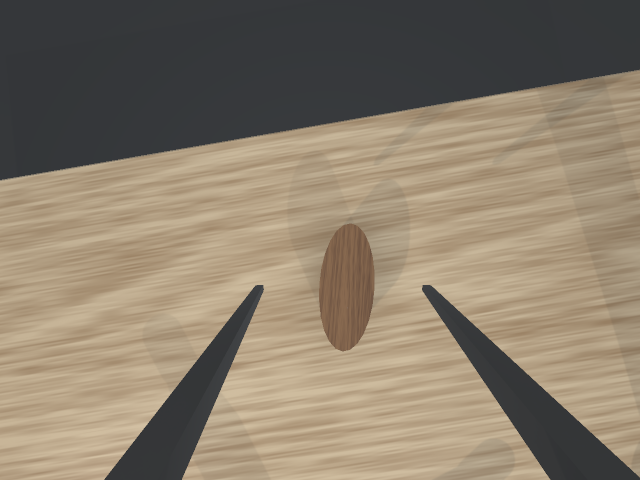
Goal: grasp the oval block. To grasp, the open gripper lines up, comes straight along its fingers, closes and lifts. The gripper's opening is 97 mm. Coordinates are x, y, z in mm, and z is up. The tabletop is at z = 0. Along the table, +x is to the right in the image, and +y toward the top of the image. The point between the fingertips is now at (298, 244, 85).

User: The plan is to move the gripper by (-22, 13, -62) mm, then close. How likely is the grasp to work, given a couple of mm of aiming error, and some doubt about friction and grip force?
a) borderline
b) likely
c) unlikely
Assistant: a

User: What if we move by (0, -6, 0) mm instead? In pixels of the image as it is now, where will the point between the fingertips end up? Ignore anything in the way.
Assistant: (342, 297)
